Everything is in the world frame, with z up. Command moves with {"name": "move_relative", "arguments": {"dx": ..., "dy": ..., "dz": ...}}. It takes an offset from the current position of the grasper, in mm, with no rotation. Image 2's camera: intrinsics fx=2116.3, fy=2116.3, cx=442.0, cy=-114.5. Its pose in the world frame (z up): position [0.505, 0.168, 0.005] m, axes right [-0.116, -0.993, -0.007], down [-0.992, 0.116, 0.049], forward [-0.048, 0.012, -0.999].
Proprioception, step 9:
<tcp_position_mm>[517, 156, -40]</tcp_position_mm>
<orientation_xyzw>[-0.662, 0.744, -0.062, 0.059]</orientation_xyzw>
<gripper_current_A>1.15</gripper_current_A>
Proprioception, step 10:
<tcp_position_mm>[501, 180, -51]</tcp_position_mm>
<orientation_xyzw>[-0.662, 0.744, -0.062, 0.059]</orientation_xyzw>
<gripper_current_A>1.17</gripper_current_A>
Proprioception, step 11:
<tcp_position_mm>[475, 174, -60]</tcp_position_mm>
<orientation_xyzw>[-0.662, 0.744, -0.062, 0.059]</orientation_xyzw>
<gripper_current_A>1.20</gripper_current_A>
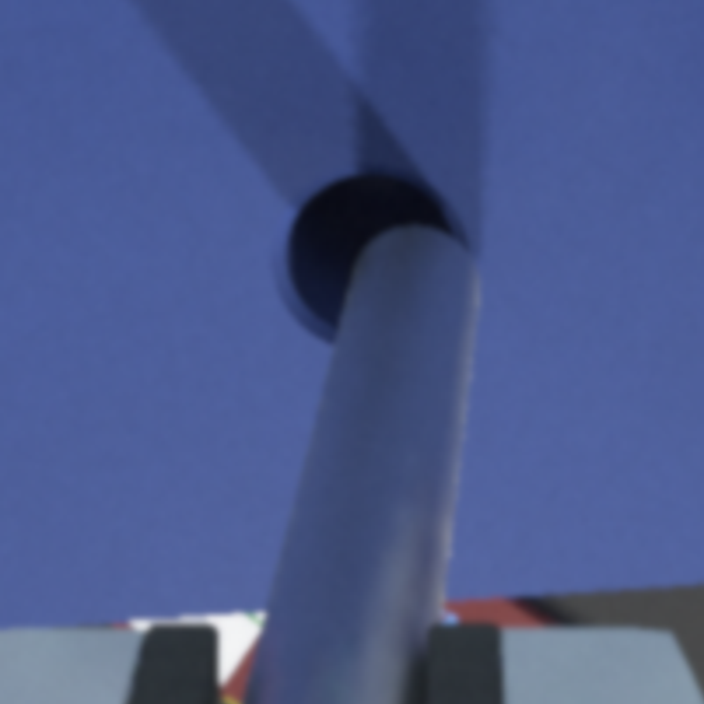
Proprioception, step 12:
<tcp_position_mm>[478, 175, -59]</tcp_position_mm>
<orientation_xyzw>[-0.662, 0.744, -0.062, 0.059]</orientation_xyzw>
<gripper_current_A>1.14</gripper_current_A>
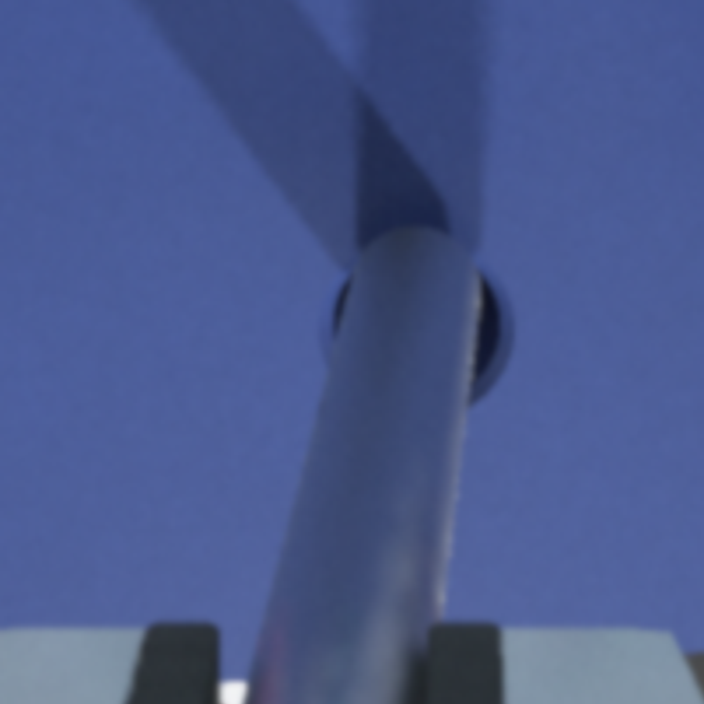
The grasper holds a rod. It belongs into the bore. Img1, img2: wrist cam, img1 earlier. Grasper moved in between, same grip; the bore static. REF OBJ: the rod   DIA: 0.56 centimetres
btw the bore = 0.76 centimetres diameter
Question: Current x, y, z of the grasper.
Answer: [478, 175, -59]
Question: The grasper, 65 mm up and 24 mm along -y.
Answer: {"name": "move_relative", "arguments": {"dx": 0, "dy": -24, "dz": 65}}
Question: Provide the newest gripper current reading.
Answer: 1.14 A
